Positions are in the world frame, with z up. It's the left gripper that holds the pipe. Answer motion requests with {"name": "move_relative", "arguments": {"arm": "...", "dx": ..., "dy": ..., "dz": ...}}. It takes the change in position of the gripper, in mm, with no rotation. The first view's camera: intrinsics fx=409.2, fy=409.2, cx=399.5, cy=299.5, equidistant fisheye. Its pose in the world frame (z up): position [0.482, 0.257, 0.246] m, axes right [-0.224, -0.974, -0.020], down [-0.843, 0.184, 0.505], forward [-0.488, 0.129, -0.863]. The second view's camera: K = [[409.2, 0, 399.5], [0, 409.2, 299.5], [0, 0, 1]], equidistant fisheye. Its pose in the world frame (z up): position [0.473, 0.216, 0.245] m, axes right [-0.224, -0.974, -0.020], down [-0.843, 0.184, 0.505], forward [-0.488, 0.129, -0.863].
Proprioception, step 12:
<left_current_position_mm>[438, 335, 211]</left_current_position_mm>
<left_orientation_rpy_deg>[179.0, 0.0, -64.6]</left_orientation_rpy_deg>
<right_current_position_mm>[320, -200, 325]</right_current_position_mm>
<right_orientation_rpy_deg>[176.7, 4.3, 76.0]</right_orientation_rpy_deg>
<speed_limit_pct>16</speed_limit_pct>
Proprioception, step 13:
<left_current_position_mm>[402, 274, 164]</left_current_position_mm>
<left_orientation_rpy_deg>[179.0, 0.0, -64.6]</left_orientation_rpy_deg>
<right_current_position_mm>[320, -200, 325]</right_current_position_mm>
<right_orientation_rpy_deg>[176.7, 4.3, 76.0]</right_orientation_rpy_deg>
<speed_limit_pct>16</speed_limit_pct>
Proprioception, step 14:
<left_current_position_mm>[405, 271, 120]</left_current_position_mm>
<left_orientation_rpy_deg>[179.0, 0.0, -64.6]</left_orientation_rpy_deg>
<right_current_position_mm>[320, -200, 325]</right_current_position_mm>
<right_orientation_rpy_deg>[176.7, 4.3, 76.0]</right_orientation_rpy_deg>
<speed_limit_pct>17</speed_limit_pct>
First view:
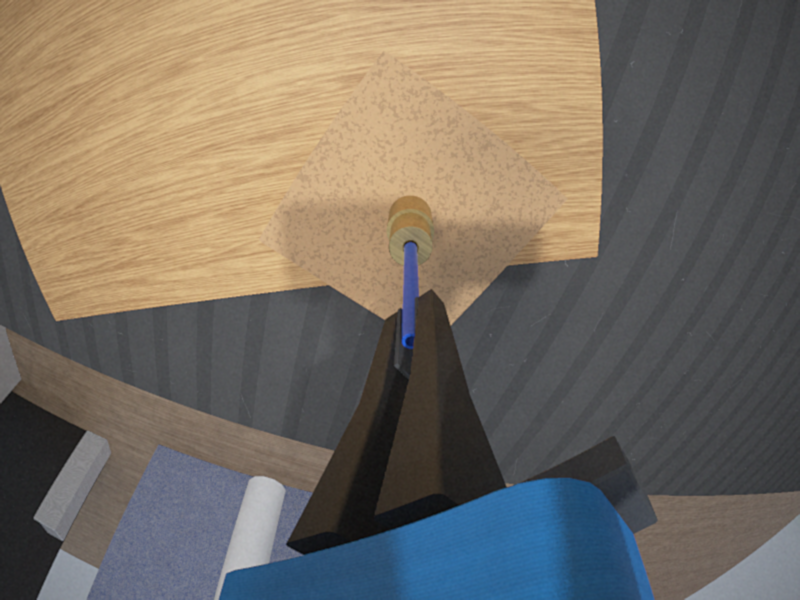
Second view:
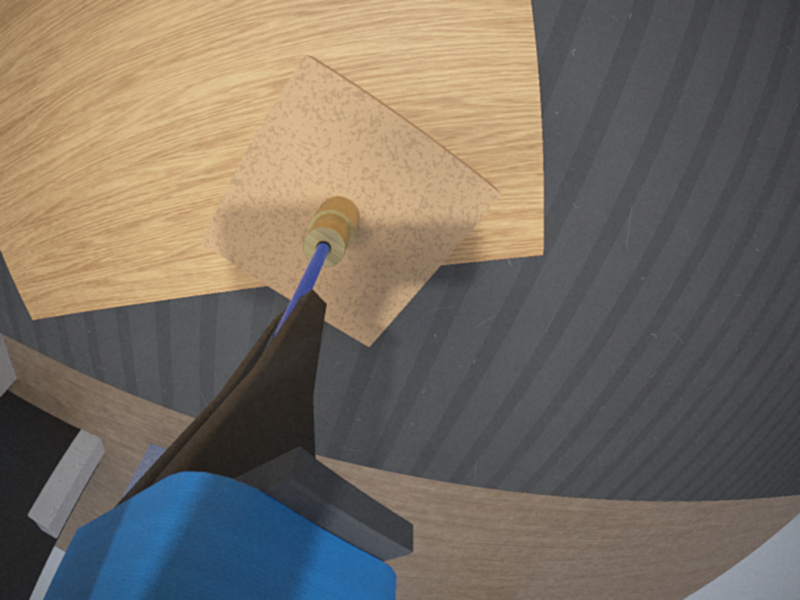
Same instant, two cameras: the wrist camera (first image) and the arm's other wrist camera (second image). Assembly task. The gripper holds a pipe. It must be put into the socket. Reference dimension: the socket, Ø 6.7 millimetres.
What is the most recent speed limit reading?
17%

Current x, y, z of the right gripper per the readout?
[320, -200, 325]

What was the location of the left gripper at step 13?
[402, 274, 164]

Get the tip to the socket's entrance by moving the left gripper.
{"name": "move_relative", "arguments": {"arm": "left", "dx": 0, "dy": 0, "dz": -1}}

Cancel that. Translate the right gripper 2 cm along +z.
{"name": "move_relative", "arguments": {"arm": "right", "dx": 0, "dy": 0, "dz": 20}}
